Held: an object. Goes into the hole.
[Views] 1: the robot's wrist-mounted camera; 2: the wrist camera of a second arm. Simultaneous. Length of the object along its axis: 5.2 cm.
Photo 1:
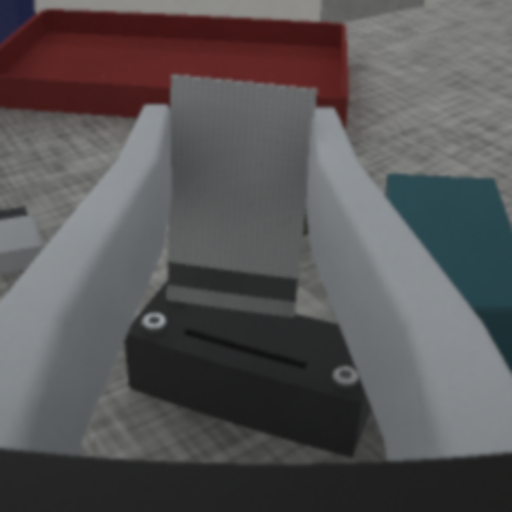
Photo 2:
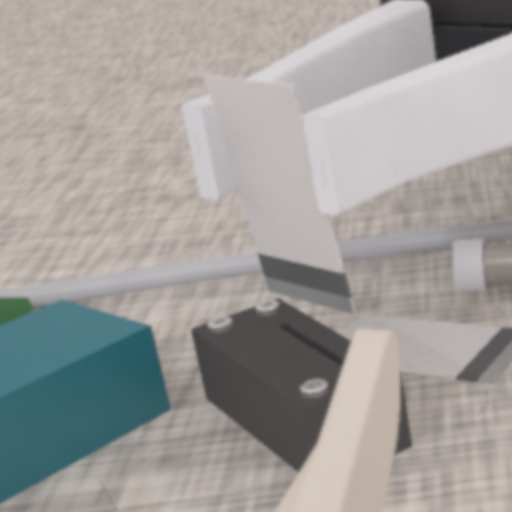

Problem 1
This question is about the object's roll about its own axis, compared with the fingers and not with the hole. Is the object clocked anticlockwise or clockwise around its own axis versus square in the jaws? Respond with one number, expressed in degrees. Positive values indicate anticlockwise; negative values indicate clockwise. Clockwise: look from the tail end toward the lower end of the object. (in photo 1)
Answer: -9
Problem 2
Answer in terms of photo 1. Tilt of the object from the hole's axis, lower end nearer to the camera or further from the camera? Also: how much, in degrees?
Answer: 6 deg nearer
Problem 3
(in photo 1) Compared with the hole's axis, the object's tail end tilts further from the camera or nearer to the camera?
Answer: further
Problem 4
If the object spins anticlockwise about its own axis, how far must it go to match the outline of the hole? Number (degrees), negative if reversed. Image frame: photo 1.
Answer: -13
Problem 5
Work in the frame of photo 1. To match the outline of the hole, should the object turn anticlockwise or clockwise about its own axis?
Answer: clockwise
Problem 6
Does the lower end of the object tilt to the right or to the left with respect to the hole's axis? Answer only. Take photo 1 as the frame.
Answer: left
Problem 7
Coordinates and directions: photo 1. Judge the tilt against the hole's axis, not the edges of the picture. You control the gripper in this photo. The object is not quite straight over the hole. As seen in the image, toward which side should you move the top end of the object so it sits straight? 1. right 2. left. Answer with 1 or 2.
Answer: 2
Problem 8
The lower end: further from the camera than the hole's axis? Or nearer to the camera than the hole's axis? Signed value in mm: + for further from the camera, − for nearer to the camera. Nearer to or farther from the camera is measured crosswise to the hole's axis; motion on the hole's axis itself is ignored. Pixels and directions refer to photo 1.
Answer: 1.1
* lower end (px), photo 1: (230, 307)
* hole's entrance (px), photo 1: (244, 348)
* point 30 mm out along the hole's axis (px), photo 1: (247, 242)
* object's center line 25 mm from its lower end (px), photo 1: (236, 208)
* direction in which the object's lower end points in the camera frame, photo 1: [-0.05, 0.95, 0.29]
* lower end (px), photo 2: (311, 301)
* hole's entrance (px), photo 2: (311, 342)
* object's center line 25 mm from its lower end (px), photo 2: (282, 200)
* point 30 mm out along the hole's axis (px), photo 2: (289, 220)
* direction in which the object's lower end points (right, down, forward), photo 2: [0.16, 0.88, 0.45]
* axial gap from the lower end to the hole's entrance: 11.3 mm
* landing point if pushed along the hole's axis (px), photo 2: (319, 346)
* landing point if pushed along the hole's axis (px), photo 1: (229, 344)
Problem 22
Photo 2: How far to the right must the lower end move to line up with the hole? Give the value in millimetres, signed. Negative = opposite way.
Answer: -1.7
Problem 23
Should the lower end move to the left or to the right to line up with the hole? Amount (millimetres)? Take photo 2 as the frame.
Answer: 1.7 mm left
